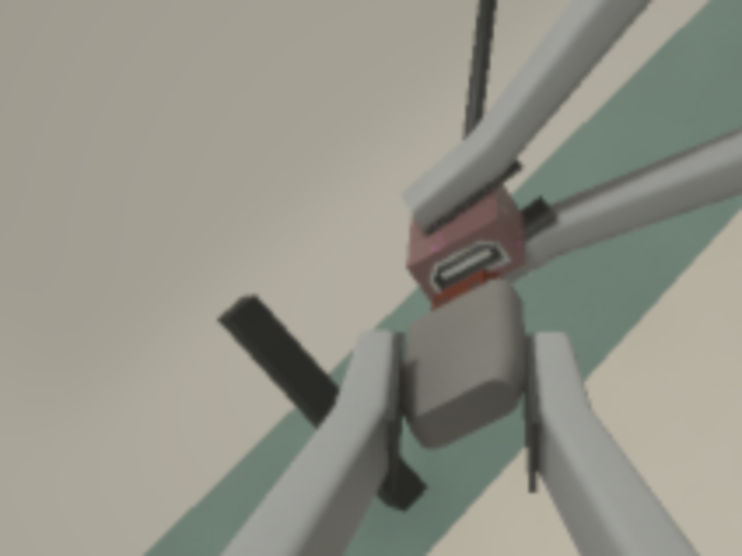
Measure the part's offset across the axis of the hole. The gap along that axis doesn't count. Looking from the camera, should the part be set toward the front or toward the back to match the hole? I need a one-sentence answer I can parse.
It should be set toward the back.
